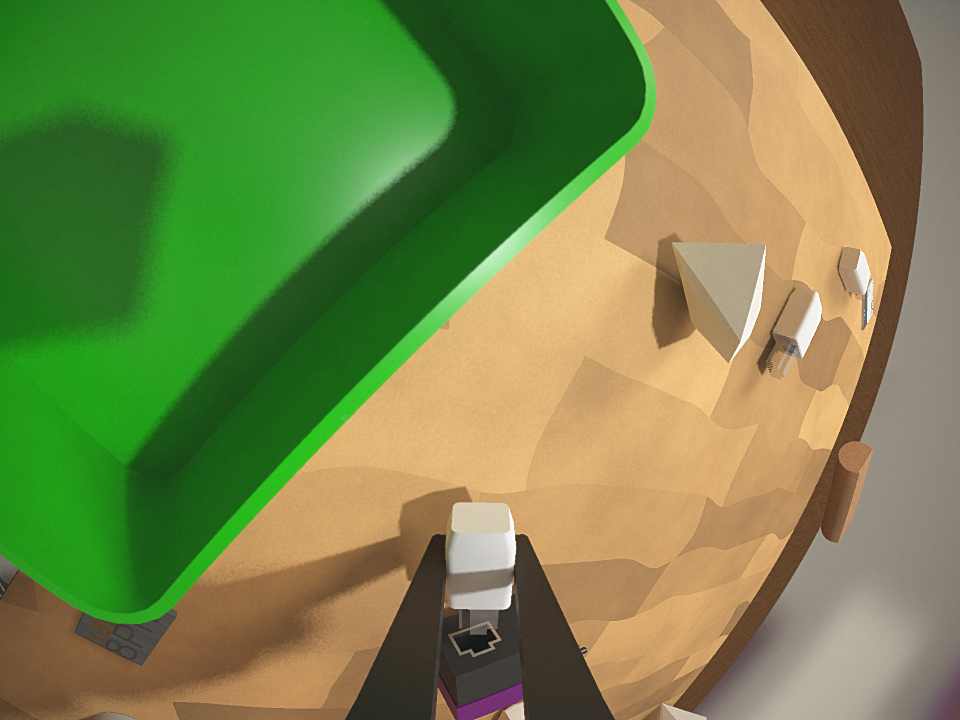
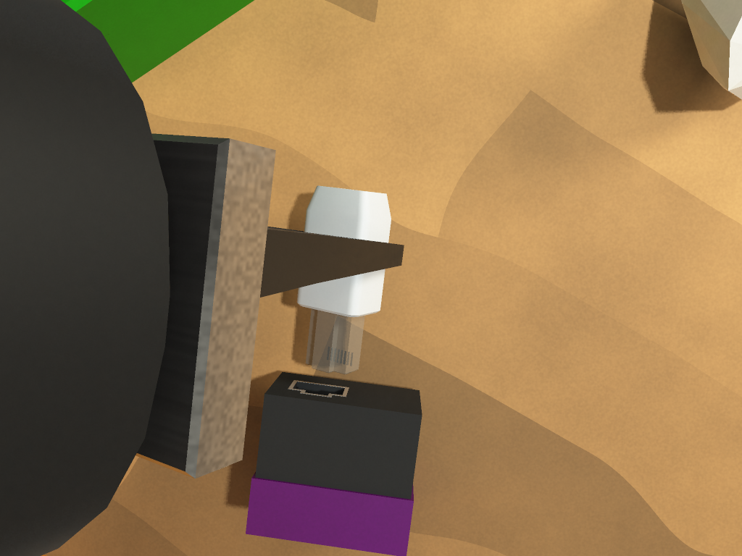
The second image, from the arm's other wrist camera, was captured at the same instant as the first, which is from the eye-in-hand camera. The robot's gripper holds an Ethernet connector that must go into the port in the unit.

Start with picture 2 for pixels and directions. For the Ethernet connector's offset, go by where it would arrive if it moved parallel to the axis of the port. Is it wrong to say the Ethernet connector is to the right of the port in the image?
No
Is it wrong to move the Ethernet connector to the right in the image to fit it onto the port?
Yes
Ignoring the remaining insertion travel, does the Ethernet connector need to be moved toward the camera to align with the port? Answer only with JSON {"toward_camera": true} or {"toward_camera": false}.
{"toward_camera": true}
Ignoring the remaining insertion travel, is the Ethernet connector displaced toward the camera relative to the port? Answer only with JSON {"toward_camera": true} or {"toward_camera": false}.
{"toward_camera": false}
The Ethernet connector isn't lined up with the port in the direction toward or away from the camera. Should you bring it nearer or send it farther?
Nearer
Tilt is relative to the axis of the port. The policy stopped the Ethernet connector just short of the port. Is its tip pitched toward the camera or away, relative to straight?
Its tip is pitched away from the camera.
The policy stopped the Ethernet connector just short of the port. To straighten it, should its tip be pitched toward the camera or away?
Its tip should be pitched toward the camera.
